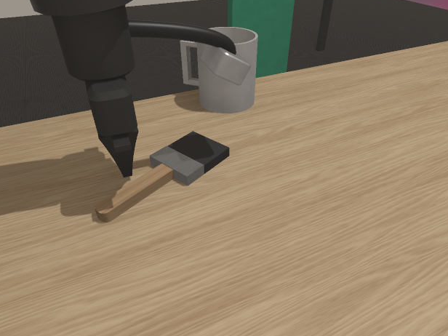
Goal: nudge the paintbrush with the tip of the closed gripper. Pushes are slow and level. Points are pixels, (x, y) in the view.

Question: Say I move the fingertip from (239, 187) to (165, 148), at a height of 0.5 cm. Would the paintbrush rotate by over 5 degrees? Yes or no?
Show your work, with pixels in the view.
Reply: In the view, it goes mostly left.
The center of mass is at (174, 166).
The push's line passes above the center of mass.
Pushing left, above the center of mass, turns it counterclockwise.
Answer: Yes
